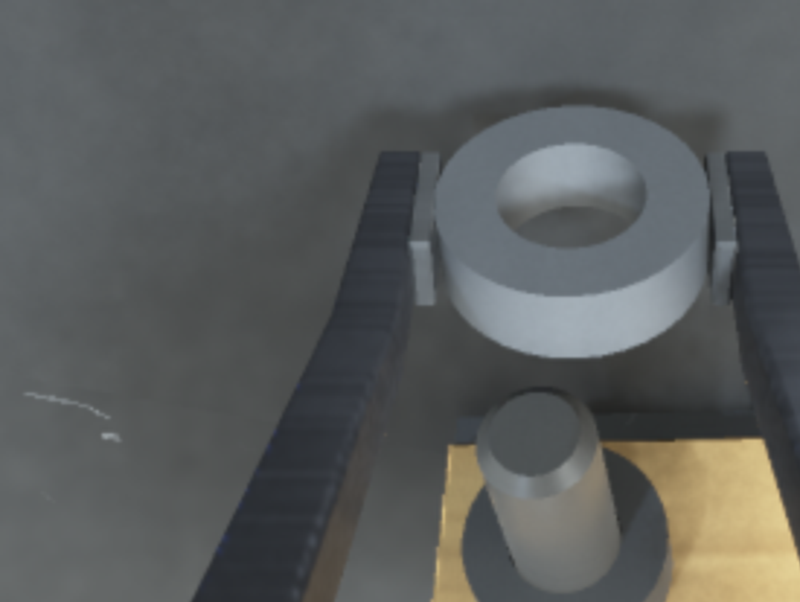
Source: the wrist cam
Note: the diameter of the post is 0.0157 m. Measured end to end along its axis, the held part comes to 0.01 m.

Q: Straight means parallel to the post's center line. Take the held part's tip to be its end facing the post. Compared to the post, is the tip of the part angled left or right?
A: Left.
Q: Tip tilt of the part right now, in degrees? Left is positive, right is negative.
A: +6°
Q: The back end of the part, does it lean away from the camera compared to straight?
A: Yes
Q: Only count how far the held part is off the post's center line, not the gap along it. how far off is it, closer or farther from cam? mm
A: farther, 2.7 mm
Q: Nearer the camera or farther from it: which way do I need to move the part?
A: Nearer the camera.
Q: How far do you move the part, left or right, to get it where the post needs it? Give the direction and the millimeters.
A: 9.7 mm left
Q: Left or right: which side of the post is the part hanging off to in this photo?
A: right
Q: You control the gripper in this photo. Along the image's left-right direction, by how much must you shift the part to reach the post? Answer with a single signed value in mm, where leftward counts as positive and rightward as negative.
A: +9.7 mm
